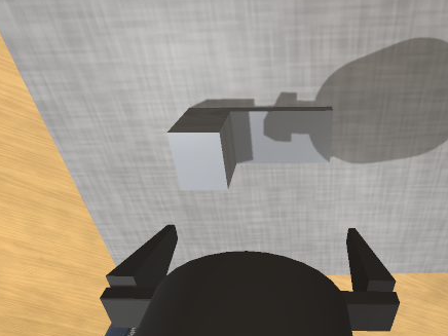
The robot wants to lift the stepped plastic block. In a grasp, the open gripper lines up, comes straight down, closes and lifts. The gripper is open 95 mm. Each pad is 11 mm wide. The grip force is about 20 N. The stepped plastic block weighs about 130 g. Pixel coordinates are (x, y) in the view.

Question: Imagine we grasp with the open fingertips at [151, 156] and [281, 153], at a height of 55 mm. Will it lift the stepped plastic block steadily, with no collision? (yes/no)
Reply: no
